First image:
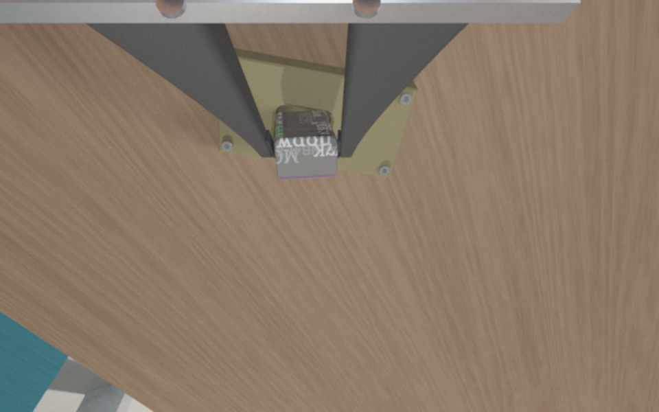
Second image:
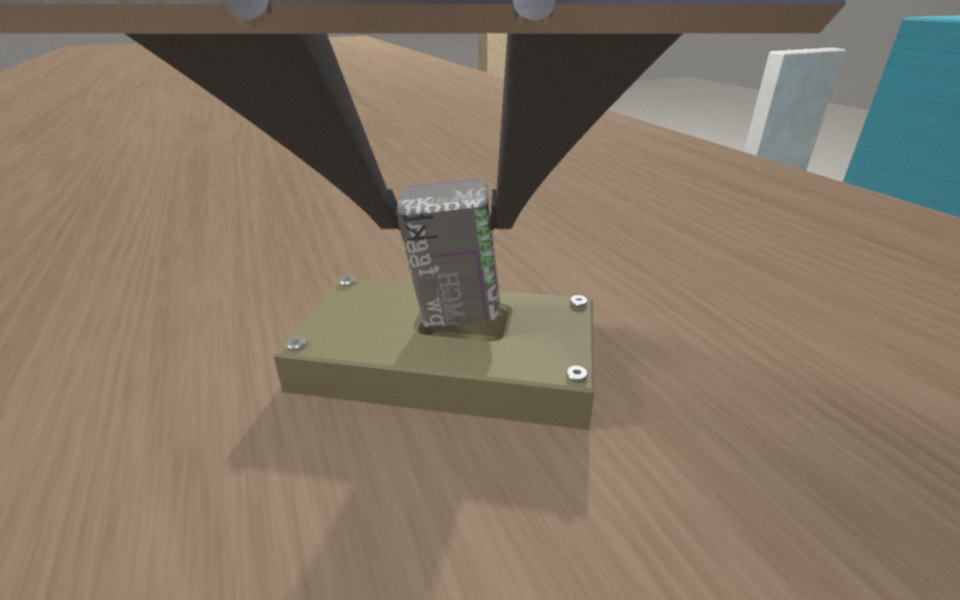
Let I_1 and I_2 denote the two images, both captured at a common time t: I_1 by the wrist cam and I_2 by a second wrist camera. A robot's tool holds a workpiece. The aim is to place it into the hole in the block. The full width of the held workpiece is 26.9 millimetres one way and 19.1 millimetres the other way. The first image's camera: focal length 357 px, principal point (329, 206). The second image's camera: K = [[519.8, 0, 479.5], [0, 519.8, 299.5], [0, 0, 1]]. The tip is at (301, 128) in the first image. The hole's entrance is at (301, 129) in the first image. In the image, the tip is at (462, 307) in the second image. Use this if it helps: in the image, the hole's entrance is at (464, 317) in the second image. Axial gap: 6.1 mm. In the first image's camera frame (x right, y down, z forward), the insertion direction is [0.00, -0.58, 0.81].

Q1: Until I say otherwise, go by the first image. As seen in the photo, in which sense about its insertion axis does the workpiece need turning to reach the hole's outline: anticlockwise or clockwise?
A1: clockwise

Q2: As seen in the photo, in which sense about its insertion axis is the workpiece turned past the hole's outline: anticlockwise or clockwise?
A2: anticlockwise

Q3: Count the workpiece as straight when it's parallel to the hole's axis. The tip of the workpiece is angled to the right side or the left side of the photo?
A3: It is angled to the left side.

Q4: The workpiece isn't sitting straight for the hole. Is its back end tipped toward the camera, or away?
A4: Toward

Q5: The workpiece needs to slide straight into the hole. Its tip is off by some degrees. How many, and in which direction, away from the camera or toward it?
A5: 7 degrees, away from the camera.

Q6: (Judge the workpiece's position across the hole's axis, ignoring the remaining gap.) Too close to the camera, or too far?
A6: Too close.

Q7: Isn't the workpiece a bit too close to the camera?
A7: Yes
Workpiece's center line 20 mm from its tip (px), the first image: (303, 140)
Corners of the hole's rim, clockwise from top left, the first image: (276, 104), (332, 114), (325, 151), (272, 143)
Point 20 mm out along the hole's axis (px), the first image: (299, 144)
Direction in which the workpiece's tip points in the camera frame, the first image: [-0.12, -0.49, 0.87]
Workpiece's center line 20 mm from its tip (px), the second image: (453, 260)
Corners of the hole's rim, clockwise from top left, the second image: (430, 298), (509, 305), (501, 340), (414, 331)
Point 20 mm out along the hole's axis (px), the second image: (463, 268)
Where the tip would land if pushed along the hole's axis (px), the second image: (462, 322)
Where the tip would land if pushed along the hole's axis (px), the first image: (302, 124)
